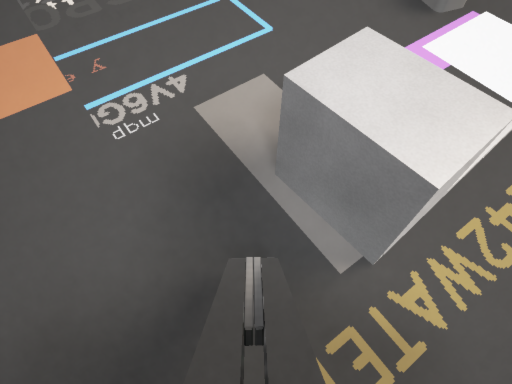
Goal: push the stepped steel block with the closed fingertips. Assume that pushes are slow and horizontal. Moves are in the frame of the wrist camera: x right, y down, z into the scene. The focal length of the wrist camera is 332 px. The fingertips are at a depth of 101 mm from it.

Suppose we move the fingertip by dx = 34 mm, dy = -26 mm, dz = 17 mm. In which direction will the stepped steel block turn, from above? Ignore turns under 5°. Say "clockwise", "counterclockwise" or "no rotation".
no rotation

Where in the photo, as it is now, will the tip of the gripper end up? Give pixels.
(349, 179)
